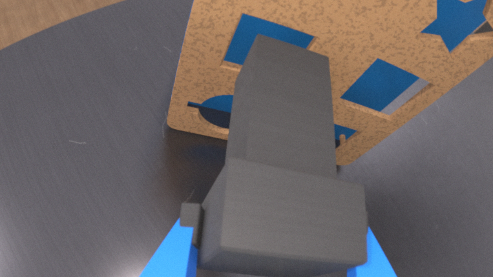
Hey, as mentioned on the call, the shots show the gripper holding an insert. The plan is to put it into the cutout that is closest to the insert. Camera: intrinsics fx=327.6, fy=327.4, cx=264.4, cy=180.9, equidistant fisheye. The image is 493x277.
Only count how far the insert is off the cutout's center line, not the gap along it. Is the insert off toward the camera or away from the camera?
away from the camera
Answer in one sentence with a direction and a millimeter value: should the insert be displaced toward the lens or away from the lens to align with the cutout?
It should be displaced 2.3 mm toward the lens.
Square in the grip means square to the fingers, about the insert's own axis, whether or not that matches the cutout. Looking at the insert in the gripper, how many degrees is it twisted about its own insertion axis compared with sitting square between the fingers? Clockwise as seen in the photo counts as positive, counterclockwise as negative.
21°
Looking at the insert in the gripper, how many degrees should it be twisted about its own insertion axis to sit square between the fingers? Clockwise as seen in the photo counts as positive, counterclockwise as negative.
-21°
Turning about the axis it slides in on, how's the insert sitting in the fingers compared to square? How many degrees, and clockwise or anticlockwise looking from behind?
21 degrees clockwise
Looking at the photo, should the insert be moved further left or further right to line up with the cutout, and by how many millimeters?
Further left, 6.6 mm
